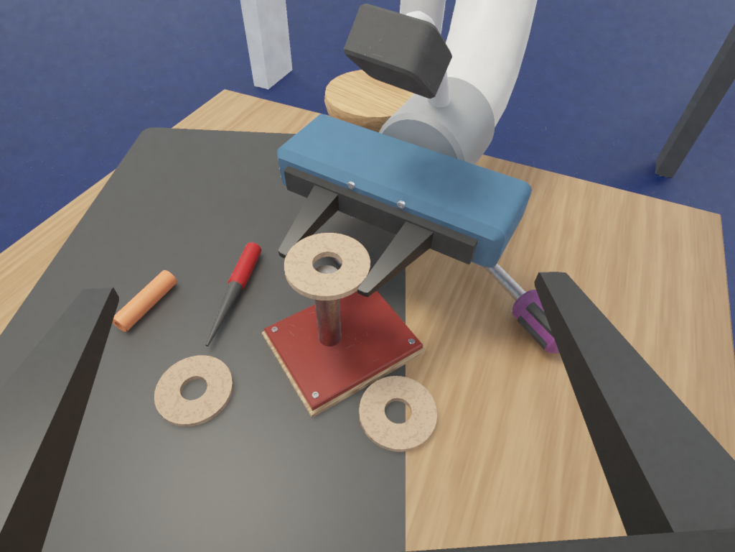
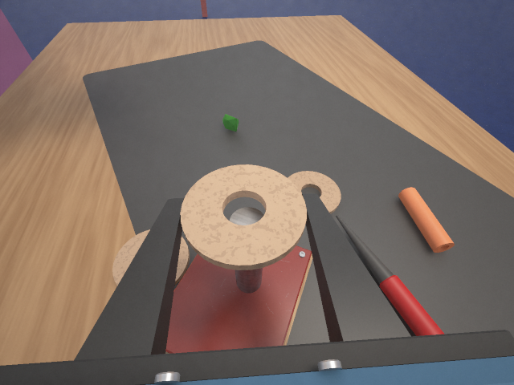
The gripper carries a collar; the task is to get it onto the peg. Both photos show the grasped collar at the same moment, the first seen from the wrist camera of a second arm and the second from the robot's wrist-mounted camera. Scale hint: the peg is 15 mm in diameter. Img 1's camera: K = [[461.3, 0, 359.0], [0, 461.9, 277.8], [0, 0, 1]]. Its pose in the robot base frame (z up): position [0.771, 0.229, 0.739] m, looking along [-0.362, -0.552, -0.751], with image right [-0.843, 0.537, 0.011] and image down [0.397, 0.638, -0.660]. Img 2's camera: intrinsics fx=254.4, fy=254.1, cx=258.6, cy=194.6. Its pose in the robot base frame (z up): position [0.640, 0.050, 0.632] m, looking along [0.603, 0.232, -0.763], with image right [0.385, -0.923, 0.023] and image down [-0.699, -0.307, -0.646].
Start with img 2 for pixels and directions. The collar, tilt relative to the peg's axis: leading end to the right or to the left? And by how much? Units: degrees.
0°

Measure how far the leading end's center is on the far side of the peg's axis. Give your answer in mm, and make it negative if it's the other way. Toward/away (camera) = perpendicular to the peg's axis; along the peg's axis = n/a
-0.5

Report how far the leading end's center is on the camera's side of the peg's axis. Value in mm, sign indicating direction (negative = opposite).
0.5
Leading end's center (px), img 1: [327, 267]
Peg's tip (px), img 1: [325, 274]
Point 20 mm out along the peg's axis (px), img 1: [324, 249]
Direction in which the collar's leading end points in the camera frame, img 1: [0.00, 0.66, 0.75]
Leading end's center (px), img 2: [244, 213]
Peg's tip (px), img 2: [247, 221]
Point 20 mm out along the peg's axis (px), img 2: [247, 189]
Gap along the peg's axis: 6.4 mm
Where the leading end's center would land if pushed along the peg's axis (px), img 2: [244, 222]
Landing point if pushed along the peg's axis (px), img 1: [328, 275]
